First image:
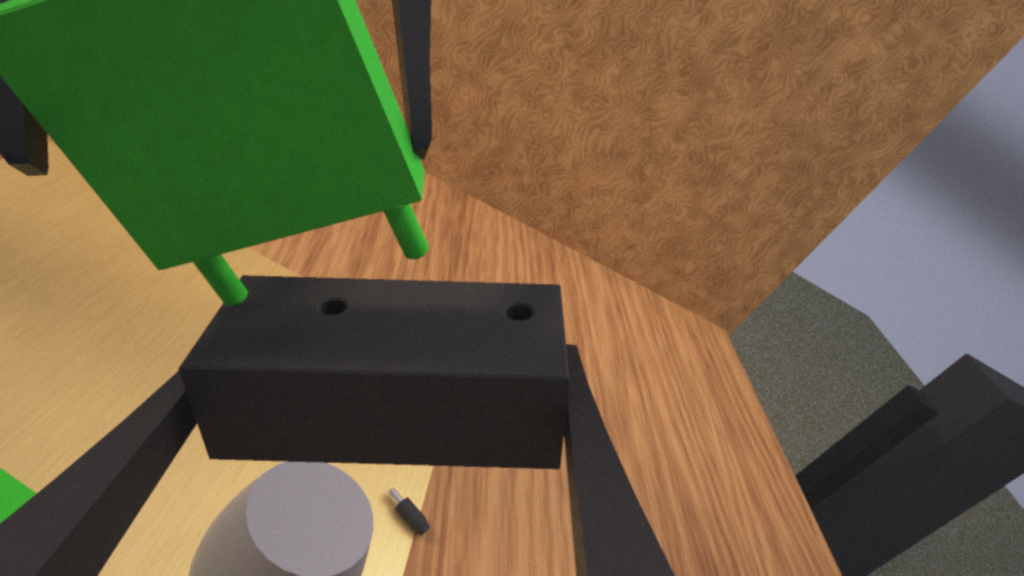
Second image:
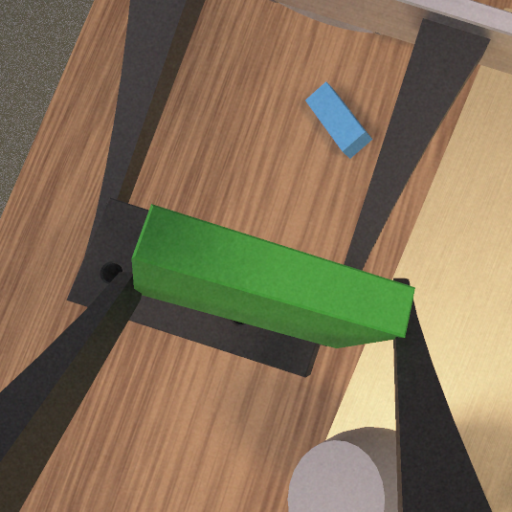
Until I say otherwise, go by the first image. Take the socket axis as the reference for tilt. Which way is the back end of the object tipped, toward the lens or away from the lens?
Toward the lens

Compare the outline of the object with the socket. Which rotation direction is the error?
Counterclockwise

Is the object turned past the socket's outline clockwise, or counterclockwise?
counterclockwise

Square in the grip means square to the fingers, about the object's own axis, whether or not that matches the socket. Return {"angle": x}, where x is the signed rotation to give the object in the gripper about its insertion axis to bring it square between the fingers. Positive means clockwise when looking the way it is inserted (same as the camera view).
{"angle": -12.2}

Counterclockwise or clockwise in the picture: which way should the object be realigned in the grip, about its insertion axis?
counterclockwise

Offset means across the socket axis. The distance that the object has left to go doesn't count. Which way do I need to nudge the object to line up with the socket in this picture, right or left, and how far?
Right, 16.2 mm

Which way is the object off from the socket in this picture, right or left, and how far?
Left, 16.2 mm

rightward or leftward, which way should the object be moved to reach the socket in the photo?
rightward

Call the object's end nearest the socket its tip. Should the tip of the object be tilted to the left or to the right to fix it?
The tip should be tilted to the left.
